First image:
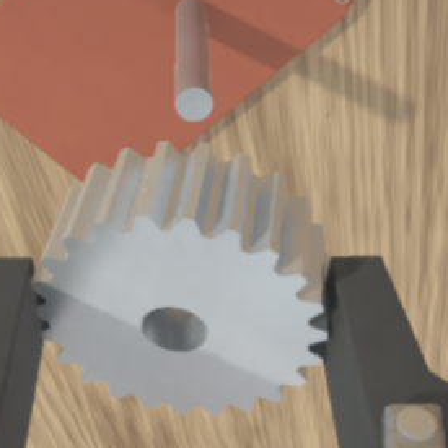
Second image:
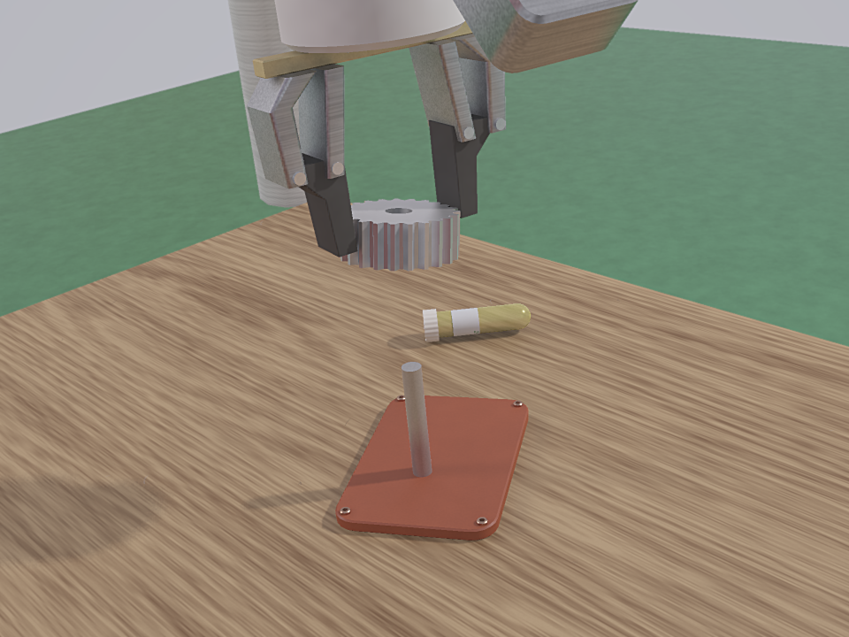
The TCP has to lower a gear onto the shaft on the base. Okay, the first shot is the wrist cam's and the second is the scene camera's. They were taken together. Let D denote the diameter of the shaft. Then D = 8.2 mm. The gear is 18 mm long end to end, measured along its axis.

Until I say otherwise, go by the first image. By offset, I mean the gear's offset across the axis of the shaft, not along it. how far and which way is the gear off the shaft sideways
1.4 mm left
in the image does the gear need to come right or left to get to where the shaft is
right
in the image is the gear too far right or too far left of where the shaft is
too far left
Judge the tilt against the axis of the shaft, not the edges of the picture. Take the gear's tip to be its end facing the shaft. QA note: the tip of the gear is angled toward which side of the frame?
Right
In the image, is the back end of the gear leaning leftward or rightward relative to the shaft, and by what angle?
Leftward, 9°
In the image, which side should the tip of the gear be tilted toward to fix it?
Left
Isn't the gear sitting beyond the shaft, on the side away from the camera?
Yes
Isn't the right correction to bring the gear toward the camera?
Yes
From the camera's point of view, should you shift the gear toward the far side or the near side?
The near side
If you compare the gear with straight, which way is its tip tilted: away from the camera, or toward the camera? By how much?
Toward the camera, 4 degrees
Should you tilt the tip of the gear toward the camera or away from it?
away
